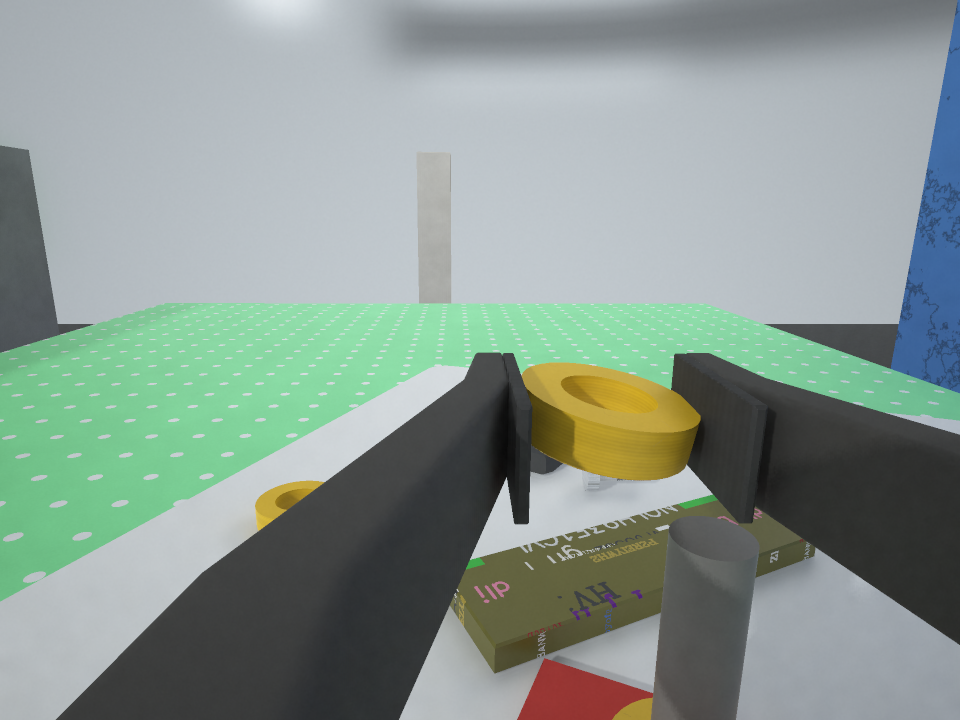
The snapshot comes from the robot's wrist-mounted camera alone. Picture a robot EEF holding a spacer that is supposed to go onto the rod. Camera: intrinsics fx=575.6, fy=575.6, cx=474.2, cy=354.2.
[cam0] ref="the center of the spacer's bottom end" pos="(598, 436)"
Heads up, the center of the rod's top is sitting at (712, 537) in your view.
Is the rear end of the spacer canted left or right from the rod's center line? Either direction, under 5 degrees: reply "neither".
Right

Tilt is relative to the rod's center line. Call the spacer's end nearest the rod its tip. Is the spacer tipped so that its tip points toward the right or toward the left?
Its tip points toward the left.

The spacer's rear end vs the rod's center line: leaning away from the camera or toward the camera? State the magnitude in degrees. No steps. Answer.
Toward, 0.5 degrees

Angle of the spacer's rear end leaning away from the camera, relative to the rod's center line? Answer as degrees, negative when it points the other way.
-0.5

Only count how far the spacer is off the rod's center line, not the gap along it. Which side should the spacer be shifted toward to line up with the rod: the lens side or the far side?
the lens side

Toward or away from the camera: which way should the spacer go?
Toward the camera
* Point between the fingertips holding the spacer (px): (591, 398)
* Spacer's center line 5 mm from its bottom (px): (605, 407)
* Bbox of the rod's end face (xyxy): [668, 515, 759, 561]
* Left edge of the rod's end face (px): (668, 529)
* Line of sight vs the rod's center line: 61.3 degrees
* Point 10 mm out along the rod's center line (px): (719, 476)
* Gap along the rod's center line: 13.4 mm
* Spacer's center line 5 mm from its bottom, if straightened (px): (599, 406)
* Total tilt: 9.6 degrees
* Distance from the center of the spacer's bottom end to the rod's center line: 18.3 mm
